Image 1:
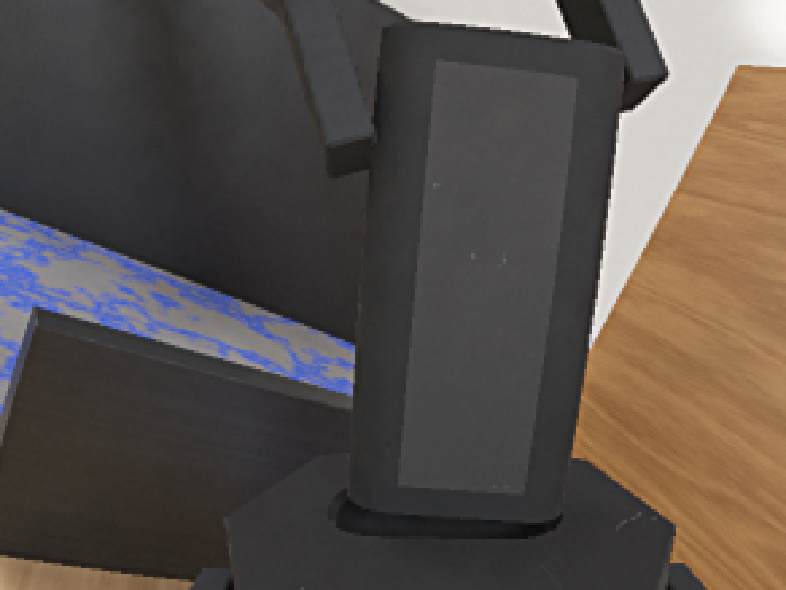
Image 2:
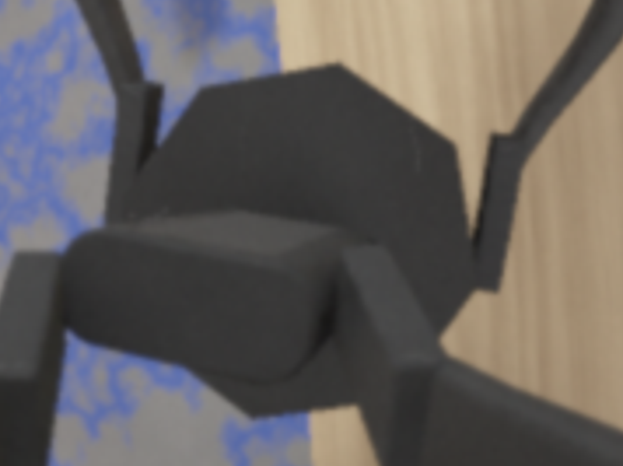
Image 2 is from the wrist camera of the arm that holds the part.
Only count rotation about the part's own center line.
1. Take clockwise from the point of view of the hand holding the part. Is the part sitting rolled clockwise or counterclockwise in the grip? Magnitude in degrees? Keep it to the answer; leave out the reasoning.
10 deg clockwise

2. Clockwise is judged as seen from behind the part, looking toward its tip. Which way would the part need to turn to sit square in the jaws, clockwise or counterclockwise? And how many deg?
10 deg counterclockwise

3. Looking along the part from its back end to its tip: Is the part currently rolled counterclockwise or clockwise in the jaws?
Clockwise

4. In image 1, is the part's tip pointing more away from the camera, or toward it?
Away

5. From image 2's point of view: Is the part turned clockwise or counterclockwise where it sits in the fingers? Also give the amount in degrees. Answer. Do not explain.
10 deg clockwise
